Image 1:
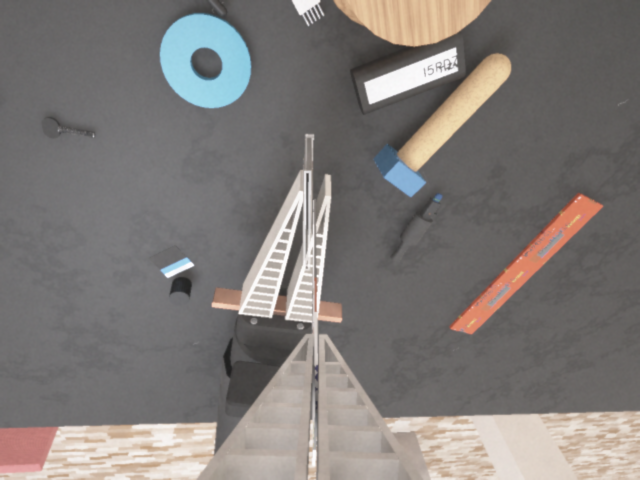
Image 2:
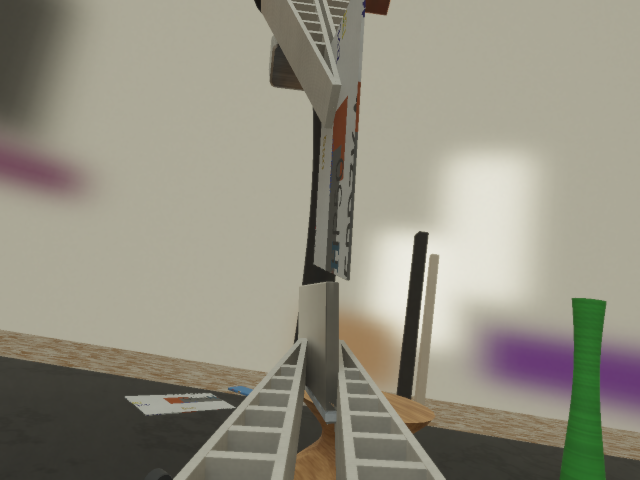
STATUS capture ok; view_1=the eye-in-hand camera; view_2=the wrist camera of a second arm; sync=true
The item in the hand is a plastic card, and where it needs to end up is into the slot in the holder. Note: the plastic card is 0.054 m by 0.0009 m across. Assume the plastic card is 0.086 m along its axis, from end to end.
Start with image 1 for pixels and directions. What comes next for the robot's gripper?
Swing the plastic card's rear end 9° nearer to the camera, pivoting on its leading end. Move the plastic card 3 mm to the left and 7 mm nearer to the camera. Then slide it straight in.
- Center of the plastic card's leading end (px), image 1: (313, 242)
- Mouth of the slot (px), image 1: (307, 225)
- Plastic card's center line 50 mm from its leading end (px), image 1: (314, 339)
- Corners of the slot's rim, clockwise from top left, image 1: (305, 175), (308, 175), (307, 267), (305, 267)
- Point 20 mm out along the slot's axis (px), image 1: (305, 252)
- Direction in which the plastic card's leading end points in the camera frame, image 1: [-0.01, -0.73, 0.68]
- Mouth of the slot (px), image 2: (315, 284)
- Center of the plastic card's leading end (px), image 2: (328, 271)
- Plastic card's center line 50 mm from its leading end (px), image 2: (336, 126)
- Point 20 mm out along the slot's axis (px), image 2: (315, 229)
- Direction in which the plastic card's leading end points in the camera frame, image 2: [-0.06, 1.00, 0.01]
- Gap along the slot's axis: 4 mm
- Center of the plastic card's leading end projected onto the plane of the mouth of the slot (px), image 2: (328, 283)
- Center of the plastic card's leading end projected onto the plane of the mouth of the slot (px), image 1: (313, 237)
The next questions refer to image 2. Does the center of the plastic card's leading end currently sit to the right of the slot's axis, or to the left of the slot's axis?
Right
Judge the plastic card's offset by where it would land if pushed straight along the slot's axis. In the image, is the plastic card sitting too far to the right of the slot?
Yes
